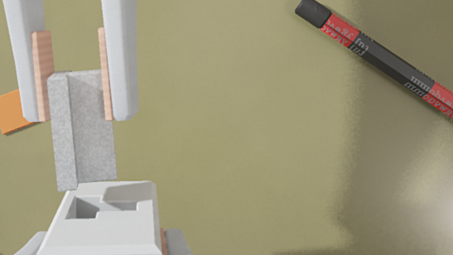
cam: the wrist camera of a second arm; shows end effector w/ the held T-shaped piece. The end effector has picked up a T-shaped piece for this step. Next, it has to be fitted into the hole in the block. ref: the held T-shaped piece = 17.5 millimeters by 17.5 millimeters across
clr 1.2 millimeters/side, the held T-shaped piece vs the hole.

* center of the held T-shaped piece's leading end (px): (89, 179)
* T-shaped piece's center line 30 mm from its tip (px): (80, 86)
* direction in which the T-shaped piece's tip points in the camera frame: [0.07, 0.99, 0.13]
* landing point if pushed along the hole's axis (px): (89, 200)
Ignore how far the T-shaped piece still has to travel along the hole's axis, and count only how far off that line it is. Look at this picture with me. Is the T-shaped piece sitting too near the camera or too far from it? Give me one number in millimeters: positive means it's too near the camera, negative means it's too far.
-6 mm
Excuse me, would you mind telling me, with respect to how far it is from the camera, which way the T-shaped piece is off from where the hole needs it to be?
Too far from the camera
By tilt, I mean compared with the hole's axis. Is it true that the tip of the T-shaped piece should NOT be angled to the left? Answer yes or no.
no
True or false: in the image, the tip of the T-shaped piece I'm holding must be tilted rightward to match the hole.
False
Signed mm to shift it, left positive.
-4 mm
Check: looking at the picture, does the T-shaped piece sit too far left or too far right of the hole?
Too far left
